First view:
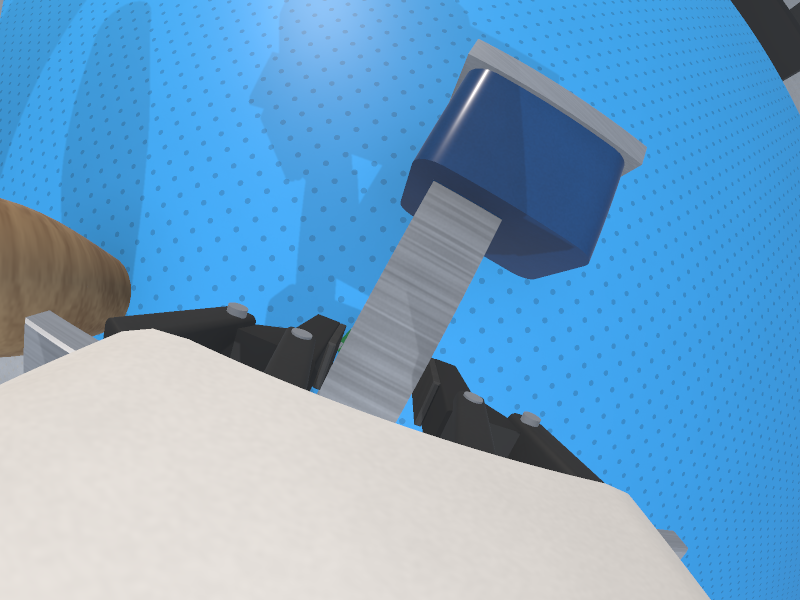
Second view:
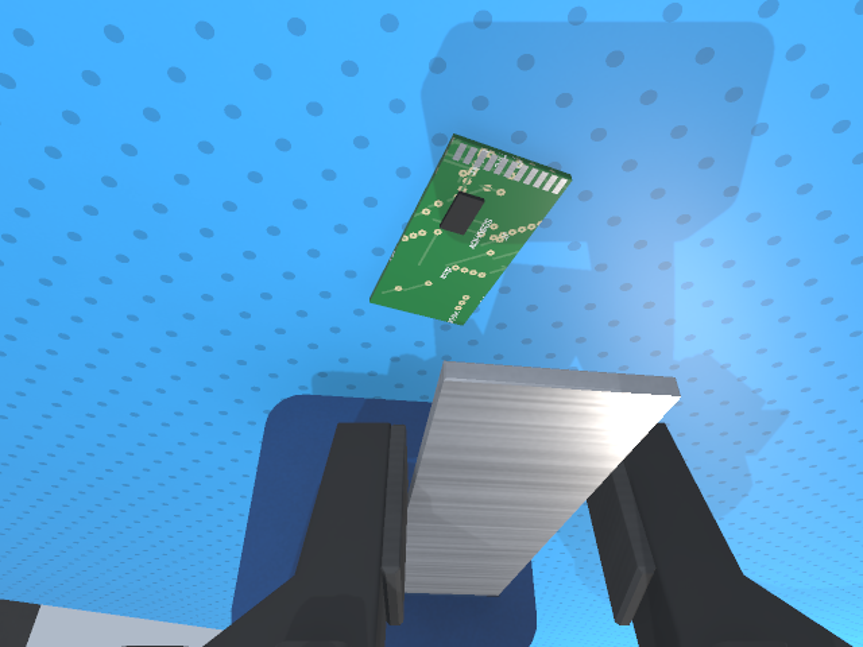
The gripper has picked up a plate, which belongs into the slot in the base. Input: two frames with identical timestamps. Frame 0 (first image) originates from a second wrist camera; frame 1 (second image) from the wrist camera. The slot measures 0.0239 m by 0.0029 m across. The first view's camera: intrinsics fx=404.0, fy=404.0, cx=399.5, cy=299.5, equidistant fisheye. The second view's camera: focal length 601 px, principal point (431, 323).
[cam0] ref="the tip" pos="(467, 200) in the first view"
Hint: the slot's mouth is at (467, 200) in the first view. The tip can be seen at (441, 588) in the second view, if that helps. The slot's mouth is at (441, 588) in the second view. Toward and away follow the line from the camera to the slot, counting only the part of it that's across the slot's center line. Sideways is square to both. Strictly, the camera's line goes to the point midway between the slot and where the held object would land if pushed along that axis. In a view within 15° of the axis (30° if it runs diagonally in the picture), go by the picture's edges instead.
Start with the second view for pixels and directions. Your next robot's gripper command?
It's lined up and straight, so push it straight in.
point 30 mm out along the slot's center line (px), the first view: (420, 288)
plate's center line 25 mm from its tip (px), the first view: (428, 273)
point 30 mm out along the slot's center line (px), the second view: (467, 542)
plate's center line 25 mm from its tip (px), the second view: (462, 551)
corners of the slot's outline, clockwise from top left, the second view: (382, 578), (498, 582), (499, 597), (382, 594)
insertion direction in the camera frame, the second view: [-0.13, 0.60, 0.79]
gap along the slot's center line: 0.2 mm
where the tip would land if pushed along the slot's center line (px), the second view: (441, 588)
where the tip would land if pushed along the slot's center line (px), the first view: (467, 200)
